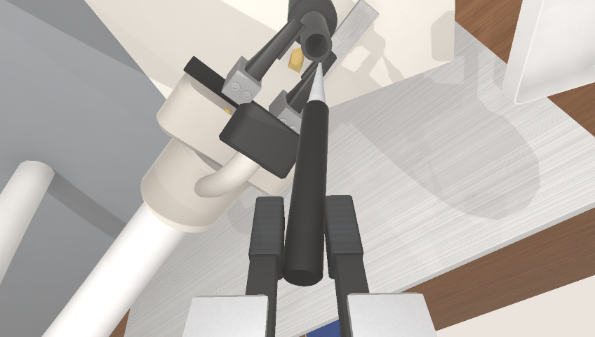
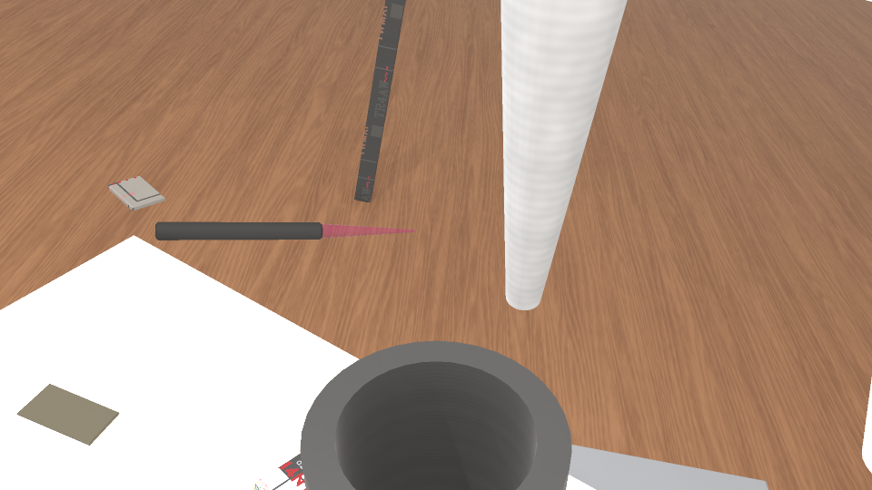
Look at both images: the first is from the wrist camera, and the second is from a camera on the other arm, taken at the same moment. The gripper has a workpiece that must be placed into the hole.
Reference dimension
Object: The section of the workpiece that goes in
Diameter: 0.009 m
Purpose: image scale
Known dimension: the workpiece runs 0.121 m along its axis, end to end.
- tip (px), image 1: (320, 63)
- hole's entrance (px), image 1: (316, 45)
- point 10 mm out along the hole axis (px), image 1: (317, 51)
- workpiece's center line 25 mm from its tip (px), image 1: (317, 88)
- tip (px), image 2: (523, 297)
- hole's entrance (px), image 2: (435, 432)
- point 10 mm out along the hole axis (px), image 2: (435, 315)
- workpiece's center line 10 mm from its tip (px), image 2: (544, 136)
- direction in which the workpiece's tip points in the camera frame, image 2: [-0.01, 0.72, 0.69]
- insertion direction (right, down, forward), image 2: [0.00, 0.82, 0.57]
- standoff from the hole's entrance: 13.9 mm
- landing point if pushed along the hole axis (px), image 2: (507, 471)
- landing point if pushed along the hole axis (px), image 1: (318, 55)
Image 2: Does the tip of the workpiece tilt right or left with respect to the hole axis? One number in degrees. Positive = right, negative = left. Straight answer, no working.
-1.0
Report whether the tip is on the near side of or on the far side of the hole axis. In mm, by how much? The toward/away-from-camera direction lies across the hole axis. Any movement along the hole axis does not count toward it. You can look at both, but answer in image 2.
2.8 mm to the near side
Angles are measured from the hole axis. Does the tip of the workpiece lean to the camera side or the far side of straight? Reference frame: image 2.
It leans to the far side, by 8.9°.
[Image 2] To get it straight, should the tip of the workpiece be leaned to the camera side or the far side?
Lean it 8.9° to the camera side.
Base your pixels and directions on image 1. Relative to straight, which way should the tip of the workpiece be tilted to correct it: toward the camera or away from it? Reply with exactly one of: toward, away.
away
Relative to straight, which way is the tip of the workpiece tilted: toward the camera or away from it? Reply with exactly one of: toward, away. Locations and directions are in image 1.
toward
